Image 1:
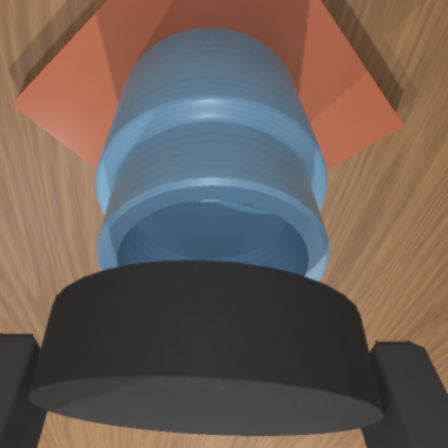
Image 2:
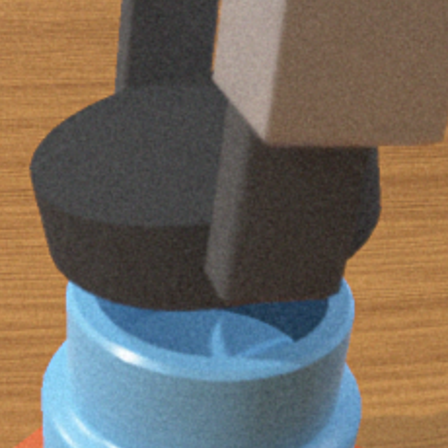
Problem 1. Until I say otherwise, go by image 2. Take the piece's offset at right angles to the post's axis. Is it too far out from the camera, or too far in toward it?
Too far out from the camera, 1.8 mm.
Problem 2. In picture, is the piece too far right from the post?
No
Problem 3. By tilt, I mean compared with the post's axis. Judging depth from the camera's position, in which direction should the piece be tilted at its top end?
Away from the camera's position
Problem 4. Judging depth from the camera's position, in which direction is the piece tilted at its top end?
Toward the camera's position
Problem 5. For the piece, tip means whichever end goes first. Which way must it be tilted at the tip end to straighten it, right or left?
left
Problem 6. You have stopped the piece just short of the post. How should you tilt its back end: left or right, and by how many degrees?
Right, 11°
